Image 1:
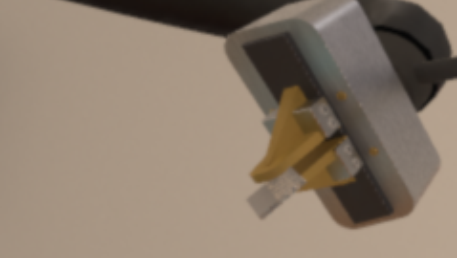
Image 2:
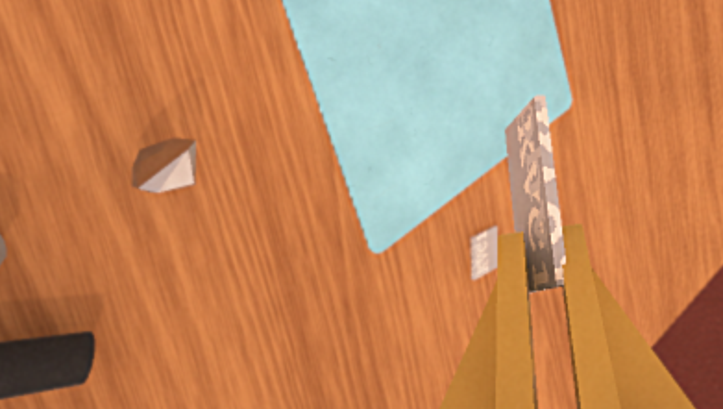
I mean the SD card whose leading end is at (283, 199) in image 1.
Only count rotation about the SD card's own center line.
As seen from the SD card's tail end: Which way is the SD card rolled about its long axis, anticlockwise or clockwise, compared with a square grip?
clockwise

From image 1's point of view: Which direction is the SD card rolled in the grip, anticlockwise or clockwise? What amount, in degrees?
anticlockwise, 16 degrees

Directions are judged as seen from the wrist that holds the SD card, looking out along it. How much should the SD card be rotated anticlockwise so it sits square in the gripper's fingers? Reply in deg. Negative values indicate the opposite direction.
16
